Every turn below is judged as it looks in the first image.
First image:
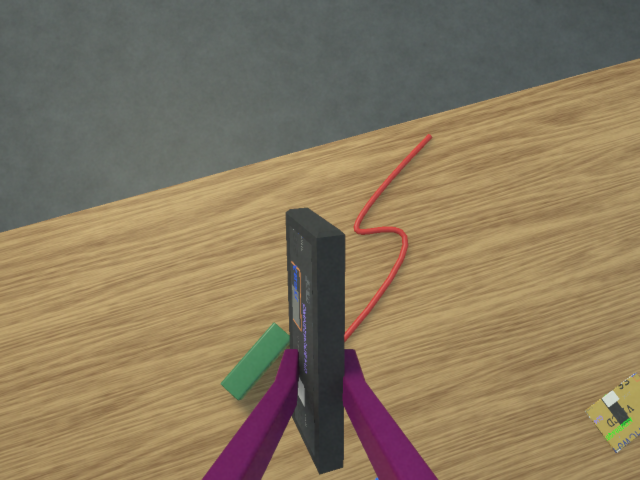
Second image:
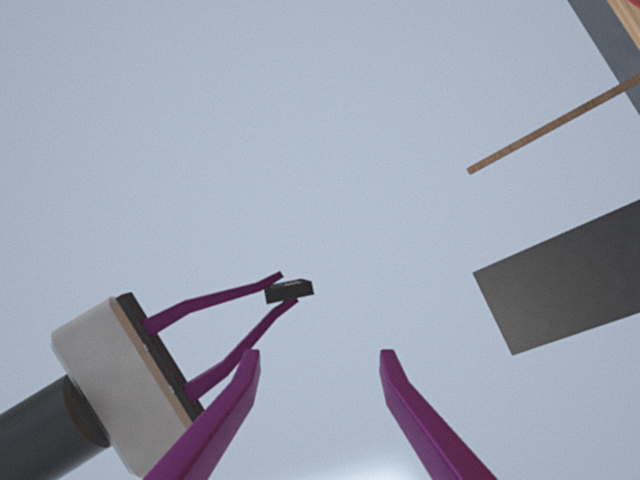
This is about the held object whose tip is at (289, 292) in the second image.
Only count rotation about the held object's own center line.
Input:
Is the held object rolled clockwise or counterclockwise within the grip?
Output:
Counterclockwise
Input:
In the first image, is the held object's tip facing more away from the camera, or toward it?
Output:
Away
